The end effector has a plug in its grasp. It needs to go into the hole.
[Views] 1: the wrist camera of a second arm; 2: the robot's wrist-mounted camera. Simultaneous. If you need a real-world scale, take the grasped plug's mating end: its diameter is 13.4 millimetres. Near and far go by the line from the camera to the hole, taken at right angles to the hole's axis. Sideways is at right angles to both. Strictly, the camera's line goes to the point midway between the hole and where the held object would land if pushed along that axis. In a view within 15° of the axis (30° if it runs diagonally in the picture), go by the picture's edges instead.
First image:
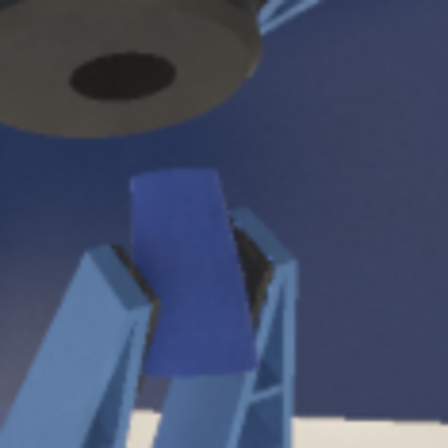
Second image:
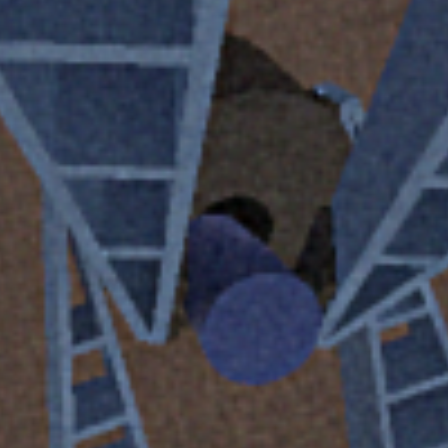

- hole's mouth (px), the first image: [122, 78]
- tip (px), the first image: [173, 175]
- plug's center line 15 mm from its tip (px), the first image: [189, 292]
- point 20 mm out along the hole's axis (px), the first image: [138, 226]
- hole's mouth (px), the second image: [229, 236]
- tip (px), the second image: [208, 253]
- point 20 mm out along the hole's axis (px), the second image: [283, 312]
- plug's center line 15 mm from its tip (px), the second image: [239, 297]
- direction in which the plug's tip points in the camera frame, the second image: [-0.18, -0.45, 0.87]
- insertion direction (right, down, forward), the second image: [-0.28, -0.60, 0.75]
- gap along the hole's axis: 11.1 mm
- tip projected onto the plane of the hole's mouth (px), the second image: [181, 213]
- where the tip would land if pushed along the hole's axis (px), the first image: [163, 100]
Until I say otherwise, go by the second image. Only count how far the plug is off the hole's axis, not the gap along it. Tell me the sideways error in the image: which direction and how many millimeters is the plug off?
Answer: Left, 3.8 mm
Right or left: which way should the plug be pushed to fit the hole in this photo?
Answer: It should be pushed to the right.
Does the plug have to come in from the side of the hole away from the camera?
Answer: No
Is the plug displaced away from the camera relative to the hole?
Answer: No
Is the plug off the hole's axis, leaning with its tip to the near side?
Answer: no
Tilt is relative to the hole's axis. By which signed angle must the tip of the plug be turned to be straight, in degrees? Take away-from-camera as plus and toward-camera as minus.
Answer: -12.6°
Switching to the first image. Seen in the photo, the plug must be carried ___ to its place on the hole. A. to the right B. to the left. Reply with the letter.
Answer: B
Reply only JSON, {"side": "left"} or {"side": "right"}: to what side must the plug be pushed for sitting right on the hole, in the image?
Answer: {"side": "left"}
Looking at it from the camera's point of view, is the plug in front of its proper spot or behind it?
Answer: behind
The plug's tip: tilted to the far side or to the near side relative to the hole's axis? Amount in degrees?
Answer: 12.6 degrees to the near side
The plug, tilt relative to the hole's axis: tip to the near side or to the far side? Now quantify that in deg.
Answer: 12.6 degrees to the near side
